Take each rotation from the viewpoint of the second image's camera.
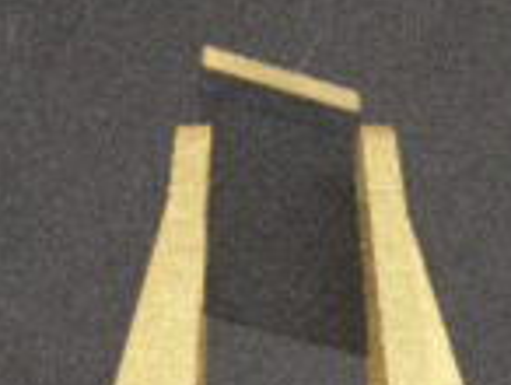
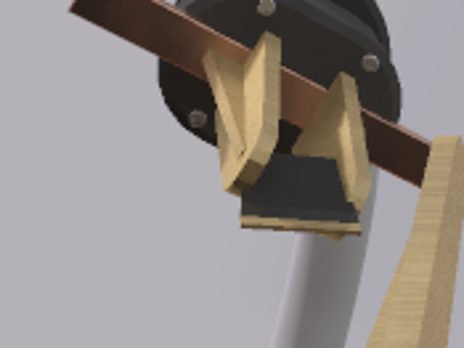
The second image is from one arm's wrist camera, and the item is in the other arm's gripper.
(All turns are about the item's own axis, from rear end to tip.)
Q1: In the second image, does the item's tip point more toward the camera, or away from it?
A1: Toward

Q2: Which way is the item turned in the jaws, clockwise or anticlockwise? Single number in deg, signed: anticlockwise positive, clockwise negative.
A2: +22

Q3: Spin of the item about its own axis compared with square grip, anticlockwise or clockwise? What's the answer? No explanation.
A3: Anticlockwise
